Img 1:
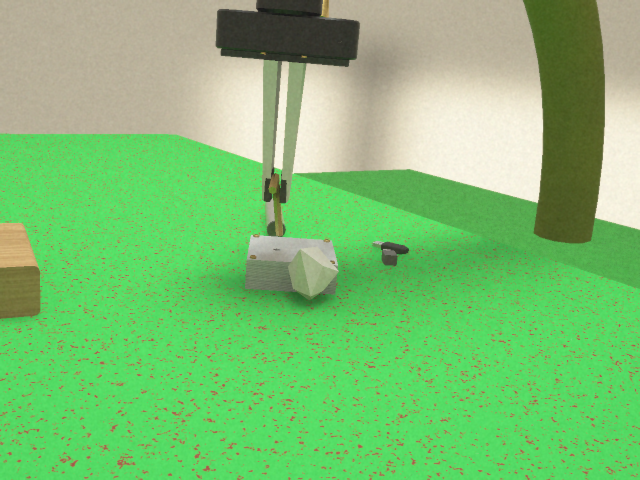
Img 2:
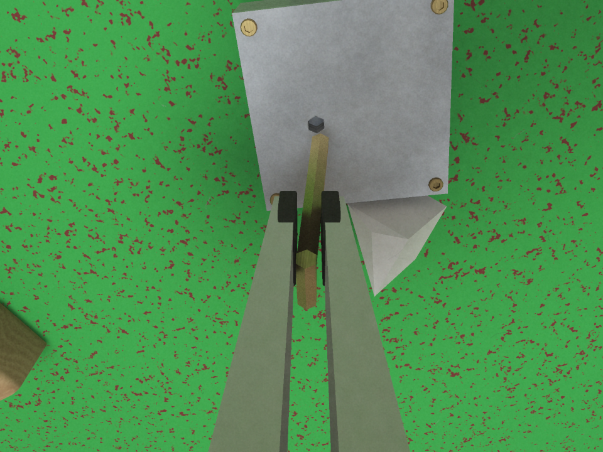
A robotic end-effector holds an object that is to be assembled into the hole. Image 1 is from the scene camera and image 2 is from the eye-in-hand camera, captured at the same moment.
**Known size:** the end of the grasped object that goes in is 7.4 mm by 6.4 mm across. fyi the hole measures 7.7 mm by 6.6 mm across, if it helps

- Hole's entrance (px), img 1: [276, 249]
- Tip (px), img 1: [279, 234]
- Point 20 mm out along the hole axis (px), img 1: [278, 228]
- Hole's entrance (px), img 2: [316, 125]
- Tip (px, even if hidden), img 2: [320, 139]
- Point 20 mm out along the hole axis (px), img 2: [316, 143]
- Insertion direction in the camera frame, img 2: [0.00, -0.51, 0.86]
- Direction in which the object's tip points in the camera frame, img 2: [0.09, -0.77, 0.63]
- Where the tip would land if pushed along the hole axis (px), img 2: [319, 126]
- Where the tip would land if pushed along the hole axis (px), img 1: [278, 249]

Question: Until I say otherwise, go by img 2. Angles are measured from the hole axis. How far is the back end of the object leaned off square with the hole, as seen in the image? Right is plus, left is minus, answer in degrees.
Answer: -6.1°

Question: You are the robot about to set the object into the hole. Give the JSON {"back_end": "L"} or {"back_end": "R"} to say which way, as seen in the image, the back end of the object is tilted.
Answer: {"back_end": "L"}

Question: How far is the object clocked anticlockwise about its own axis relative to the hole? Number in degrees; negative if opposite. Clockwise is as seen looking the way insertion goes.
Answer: -6.3

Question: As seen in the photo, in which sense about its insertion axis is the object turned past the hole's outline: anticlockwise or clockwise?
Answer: clockwise

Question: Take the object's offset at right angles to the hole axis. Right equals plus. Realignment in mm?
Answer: -2 mm

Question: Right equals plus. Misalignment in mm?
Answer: 2 mm

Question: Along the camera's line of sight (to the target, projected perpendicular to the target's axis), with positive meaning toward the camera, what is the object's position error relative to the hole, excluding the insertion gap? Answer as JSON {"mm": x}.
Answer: {"mm": -1}

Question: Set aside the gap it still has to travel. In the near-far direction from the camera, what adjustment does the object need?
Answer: Move it nearer the camera.

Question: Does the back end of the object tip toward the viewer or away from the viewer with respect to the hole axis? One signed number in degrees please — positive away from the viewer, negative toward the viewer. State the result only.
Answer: +19.4

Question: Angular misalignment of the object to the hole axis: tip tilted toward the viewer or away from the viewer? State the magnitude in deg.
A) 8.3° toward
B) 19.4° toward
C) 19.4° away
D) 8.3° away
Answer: B
